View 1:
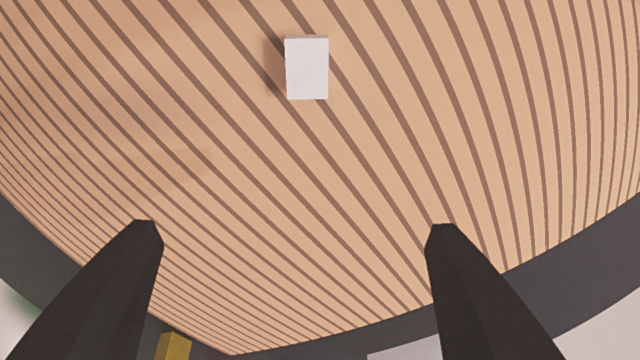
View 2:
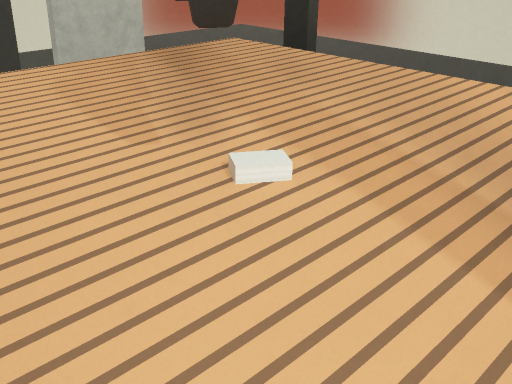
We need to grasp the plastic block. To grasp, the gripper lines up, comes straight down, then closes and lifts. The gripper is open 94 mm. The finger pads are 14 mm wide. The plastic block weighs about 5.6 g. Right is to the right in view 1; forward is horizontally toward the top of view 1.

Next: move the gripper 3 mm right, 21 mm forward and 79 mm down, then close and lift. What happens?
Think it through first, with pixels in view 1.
Open fingertips: (214, 89) and (397, 89)
Their height above the table: 6 mm
Way in: clear.
The fingers overlap it by 4 mm from their tips.
Width at the pads: 19 mm
Once gripped, the pads press on it head-on.
Weight: about 5.6 g
Center of mass: (307, 66), 10 mm horizontally from the middle of where it's gripped
The pads can hold that.
Answer: It's held firmly, and lifts cleanly.

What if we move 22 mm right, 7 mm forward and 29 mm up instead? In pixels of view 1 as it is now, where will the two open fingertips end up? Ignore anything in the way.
(183, 297) and (521, 288)

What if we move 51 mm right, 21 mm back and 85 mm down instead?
(308, 150) and (459, 153)
